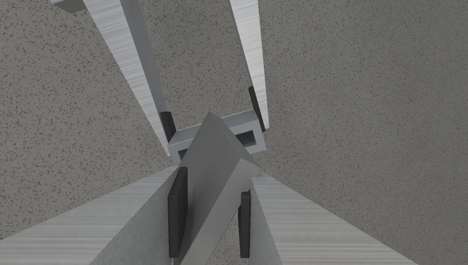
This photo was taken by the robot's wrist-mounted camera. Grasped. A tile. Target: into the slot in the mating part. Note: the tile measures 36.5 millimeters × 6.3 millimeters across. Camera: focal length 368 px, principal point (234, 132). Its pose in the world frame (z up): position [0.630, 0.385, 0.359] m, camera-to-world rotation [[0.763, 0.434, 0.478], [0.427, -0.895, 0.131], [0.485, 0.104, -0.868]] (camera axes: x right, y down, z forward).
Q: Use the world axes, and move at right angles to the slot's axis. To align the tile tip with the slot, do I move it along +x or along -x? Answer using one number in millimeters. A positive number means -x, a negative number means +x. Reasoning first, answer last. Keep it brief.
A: Move right ≈ 10.0 mm, along [0.77, 0.43, 0.47]
Move toward the bottom of the picture ≈ 0.8 mm, along [0.53, -0.85, -0.08]
x: 10.0 × 0.77 + 0.8 × 0.53 = 8.1 mm
So: -8.1
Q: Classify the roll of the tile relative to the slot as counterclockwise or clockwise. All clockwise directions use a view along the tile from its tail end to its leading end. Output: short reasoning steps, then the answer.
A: Across its leading end, its midline runs from (190, 144) to (201, 150)
Matched to the slot, that would run from (194, 141) to (197, 153)
So it's rolled about 44° counterclockwise
So: counterclockwise
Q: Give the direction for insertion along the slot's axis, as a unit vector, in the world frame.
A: [0.36, 0.31, -0.88]
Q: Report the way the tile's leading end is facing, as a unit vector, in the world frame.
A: [0.25, 0.23, -0.94]
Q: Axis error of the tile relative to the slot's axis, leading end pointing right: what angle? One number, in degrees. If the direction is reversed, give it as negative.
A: -9
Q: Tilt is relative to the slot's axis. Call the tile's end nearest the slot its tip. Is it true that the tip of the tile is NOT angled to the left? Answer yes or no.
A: no
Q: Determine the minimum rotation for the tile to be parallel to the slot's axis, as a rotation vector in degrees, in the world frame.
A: [5, -7, -1]
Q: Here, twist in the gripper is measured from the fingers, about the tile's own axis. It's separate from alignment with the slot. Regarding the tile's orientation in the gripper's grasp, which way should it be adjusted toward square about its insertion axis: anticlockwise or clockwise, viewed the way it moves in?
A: Anticlockwise
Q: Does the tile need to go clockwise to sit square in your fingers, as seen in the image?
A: No
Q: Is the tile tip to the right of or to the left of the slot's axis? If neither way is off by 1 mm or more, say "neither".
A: left
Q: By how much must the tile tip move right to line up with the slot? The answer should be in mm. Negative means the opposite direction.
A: 10.0
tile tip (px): (195, 147)
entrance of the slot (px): (217, 147)
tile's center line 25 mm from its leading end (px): (200, 162)
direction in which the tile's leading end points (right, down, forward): [-0.17, -0.20, 0.97]
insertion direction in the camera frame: [-0.02, -0.21, 0.98]
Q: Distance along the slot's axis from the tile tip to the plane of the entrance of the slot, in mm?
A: Hard to tell when looking along the axis: probably 0 to 14 mm. A side view would settle it.
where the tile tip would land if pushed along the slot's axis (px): (196, 146)
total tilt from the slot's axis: 9°
